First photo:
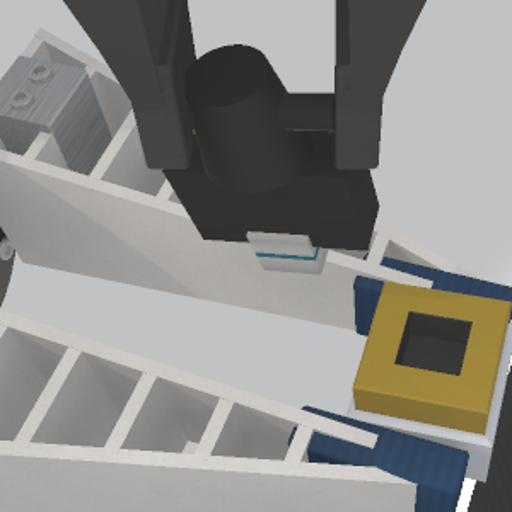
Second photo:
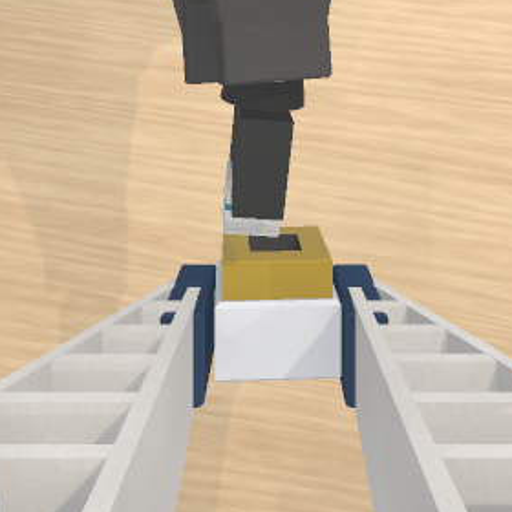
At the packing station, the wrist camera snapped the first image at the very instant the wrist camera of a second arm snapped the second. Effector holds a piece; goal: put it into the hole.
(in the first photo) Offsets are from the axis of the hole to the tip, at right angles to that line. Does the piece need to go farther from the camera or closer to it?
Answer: Closer to the camera, by 13 mm.
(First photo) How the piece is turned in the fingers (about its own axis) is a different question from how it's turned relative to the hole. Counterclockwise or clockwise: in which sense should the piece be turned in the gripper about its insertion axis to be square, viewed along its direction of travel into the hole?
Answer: Counterclockwise
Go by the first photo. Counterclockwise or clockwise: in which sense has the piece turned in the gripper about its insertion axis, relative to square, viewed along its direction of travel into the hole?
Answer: Clockwise
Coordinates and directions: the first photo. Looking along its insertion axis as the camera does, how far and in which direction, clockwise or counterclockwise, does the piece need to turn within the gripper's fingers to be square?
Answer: It needs to turn 14.0° counterclockwise in the fingers.
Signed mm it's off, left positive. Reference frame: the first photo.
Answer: 20 mm
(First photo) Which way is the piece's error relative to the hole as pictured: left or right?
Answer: Left
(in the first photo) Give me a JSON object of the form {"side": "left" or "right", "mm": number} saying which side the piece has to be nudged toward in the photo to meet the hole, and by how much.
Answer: {"side": "right", "mm": 20}
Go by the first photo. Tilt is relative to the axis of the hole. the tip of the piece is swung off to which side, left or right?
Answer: right
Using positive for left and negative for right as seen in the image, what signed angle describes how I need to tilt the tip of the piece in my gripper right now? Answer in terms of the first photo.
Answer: 7.7°
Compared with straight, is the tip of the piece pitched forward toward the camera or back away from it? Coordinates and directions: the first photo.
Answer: The tip is pitched back away from the camera.
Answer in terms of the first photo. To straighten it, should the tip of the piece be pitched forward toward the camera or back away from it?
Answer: The tip should be pitched forward toward the camera.
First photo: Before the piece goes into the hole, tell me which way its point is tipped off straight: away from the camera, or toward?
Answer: Away
